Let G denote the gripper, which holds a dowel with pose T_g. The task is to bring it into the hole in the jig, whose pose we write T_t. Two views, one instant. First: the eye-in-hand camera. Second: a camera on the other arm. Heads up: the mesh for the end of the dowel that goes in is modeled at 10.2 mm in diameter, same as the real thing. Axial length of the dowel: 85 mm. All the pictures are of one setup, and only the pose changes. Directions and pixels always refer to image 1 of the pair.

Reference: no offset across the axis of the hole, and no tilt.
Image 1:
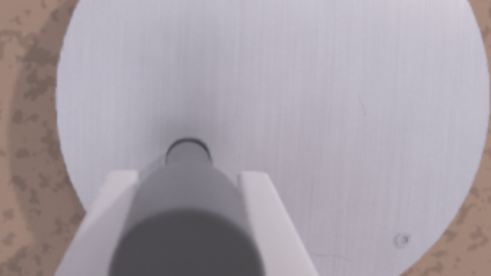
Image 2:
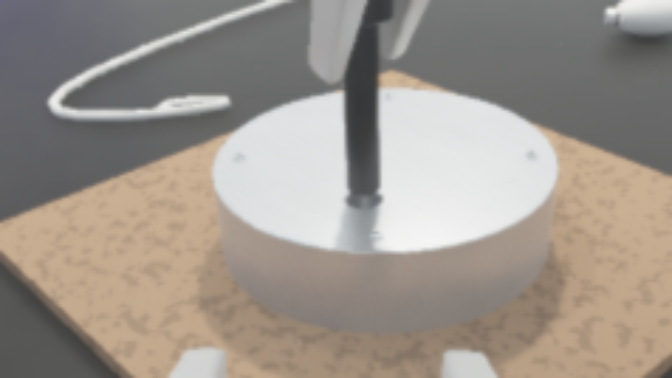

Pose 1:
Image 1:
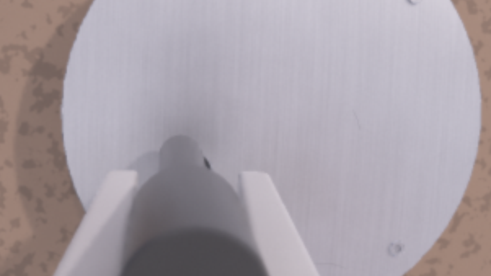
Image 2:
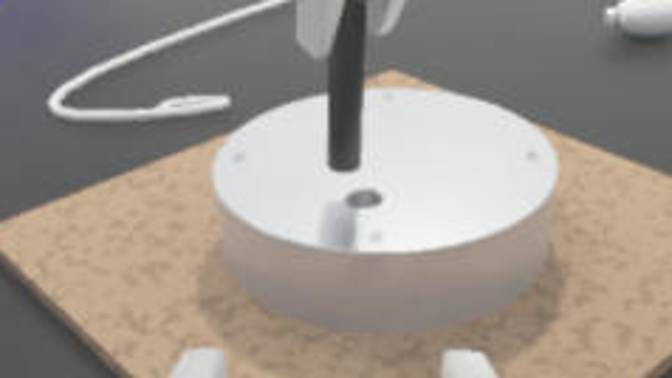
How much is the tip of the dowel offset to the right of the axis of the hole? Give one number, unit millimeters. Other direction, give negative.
-2.1
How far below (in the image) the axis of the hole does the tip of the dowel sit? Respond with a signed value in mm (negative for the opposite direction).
-5.8

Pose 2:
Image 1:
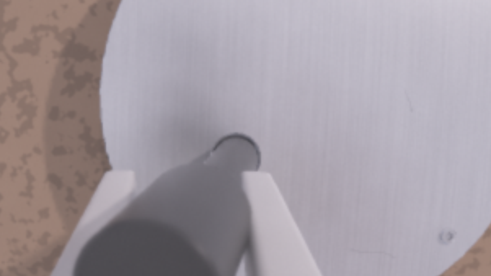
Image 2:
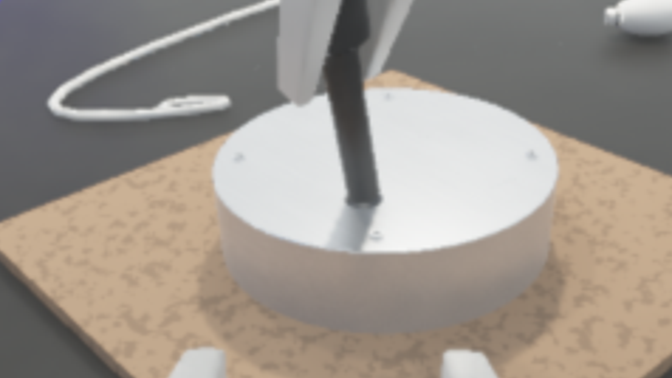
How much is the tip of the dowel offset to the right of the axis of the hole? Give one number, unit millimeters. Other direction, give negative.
0.0
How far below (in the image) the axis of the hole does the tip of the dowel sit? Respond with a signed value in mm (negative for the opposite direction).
-0.1

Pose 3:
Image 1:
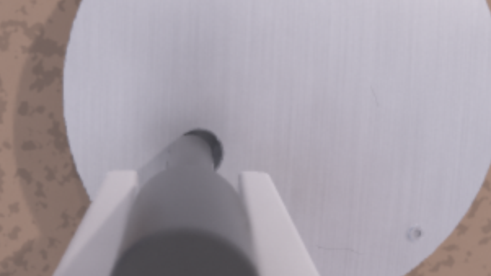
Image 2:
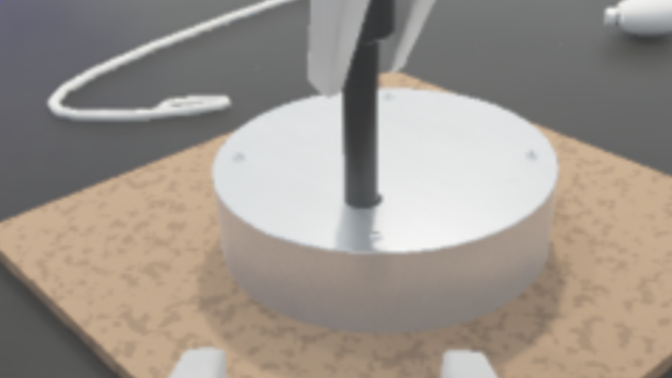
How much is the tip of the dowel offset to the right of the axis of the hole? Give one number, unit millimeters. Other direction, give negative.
-1.8
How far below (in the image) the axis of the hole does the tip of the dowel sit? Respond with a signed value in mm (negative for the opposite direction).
0.5

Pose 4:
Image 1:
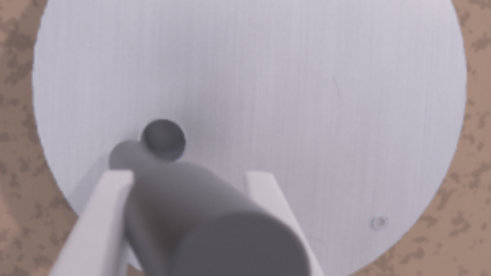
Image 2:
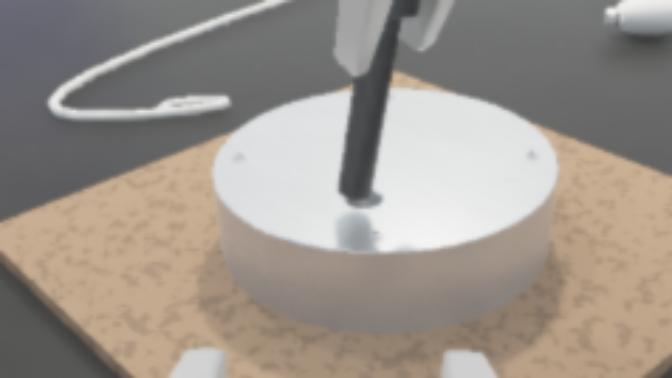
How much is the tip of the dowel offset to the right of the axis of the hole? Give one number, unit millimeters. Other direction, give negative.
-7.4
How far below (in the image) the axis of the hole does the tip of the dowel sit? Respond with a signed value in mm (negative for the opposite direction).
3.6

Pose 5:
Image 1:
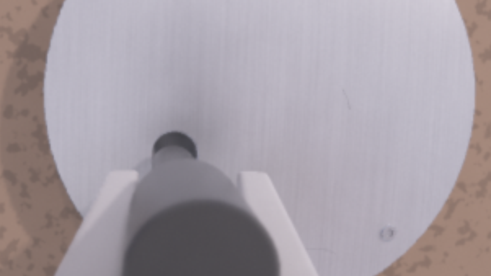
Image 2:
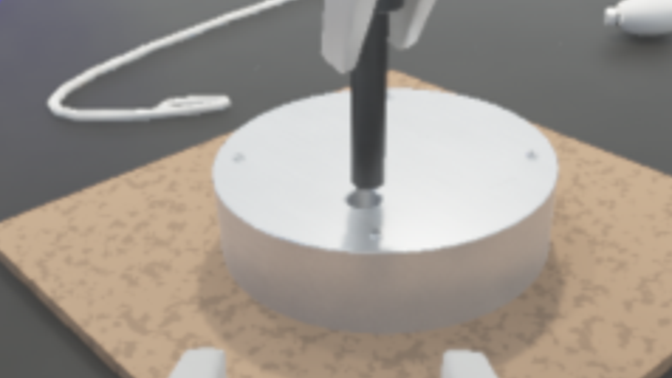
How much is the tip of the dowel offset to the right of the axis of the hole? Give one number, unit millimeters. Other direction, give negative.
-0.2
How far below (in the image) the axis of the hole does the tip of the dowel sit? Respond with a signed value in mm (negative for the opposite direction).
2.0
